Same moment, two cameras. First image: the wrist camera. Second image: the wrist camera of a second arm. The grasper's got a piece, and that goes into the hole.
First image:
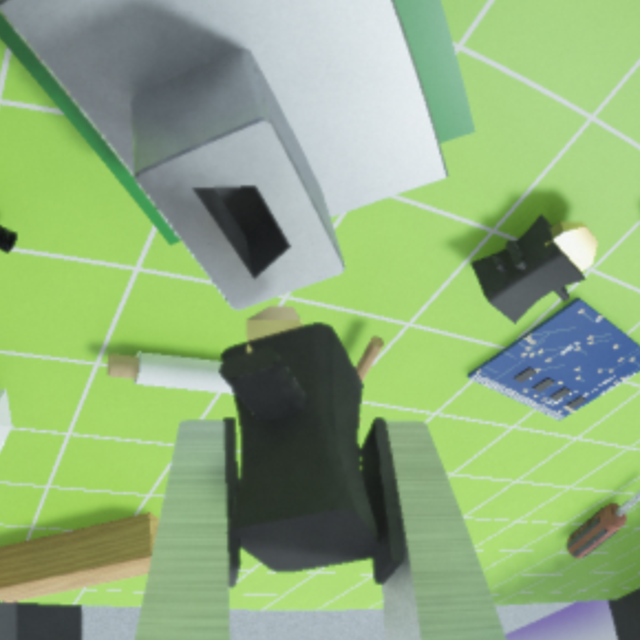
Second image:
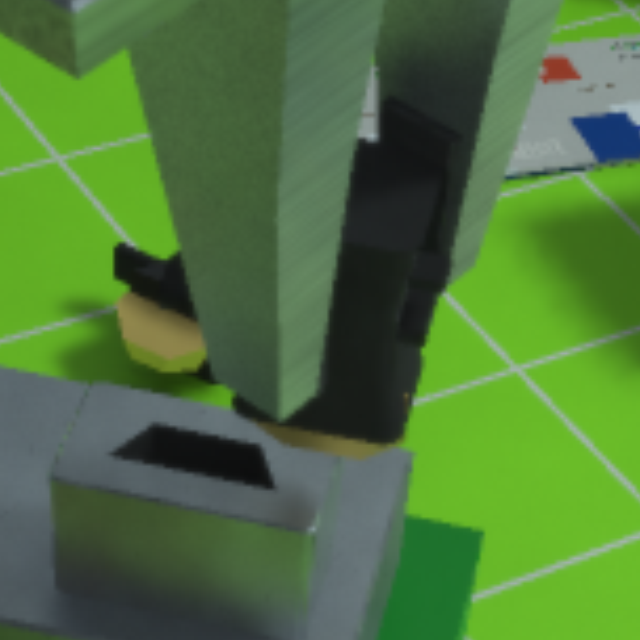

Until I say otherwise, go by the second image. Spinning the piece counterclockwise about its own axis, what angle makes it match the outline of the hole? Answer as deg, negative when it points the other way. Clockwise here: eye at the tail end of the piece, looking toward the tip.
0
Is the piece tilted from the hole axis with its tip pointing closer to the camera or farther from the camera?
Farther
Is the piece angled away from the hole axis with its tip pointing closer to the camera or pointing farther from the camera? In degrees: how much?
4° farther
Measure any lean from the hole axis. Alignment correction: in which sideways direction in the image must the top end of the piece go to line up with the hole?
Right
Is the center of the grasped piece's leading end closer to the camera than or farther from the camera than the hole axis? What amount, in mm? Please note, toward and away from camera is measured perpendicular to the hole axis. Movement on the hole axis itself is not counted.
3.6 mm closer
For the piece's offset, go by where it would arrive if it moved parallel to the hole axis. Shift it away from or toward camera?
Away
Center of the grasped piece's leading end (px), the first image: (290, 320)
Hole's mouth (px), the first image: (249, 227)
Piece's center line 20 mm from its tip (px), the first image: (301, 437)
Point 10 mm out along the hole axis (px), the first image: (260, 279)
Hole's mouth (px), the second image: (199, 453)
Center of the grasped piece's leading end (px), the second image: (325, 443)
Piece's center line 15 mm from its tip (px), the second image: (330, 343)
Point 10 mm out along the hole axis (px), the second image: (201, 385)
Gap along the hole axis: 6.0 mm
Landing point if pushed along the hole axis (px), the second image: (321, 482)
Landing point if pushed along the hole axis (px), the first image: (284, 290)
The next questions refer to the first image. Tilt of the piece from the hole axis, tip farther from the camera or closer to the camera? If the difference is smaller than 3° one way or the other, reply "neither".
neither
